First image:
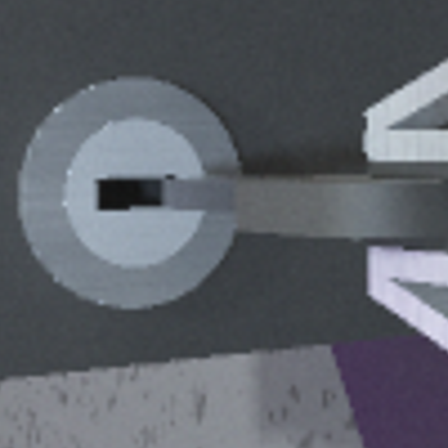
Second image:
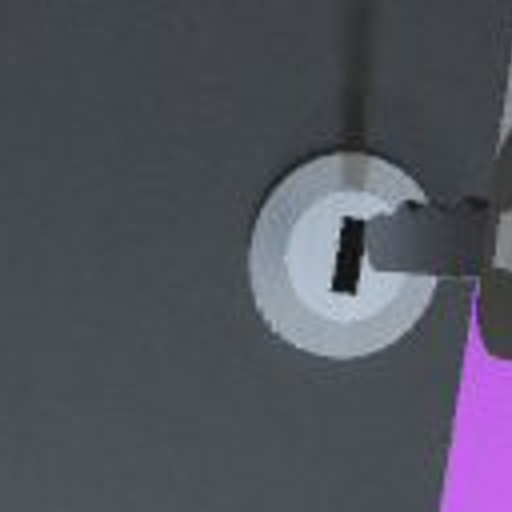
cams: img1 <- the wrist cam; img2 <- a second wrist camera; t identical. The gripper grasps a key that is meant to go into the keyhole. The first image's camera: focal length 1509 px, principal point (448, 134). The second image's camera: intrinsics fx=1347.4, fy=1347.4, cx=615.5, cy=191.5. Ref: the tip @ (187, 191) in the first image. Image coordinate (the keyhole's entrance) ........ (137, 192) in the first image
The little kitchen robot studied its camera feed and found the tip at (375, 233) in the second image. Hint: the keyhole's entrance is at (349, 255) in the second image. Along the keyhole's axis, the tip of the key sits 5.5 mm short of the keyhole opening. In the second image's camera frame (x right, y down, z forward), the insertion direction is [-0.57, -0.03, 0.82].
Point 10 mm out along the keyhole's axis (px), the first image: (180, 195)
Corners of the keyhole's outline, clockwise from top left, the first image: (94, 178), (177, 175), (178, 206), (95, 211)
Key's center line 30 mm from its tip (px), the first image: (368, 199)
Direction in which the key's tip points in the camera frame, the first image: [-0.58, 0.01, 0.82]
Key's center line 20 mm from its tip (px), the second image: (474, 236)
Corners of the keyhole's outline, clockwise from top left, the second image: (343, 215), (369, 219), (356, 295), (330, 292)
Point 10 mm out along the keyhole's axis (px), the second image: (392, 263)
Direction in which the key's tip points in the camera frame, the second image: [-0.58, 0.01, 0.82]
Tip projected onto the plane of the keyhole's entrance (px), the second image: (353, 230)
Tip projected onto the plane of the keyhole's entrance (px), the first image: (164, 190)
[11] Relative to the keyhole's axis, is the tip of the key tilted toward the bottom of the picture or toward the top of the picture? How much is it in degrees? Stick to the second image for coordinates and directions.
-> Down, 2.5°
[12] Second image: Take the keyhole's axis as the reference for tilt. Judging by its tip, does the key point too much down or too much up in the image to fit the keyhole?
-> down
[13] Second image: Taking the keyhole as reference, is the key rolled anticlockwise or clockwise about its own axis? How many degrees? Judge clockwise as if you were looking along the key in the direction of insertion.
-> 0.0°
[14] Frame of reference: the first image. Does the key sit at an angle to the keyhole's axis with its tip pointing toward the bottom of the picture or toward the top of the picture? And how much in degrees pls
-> Down, 0.2°
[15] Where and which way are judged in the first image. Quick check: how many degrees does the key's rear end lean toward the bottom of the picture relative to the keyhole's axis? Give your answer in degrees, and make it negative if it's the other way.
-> -0.2
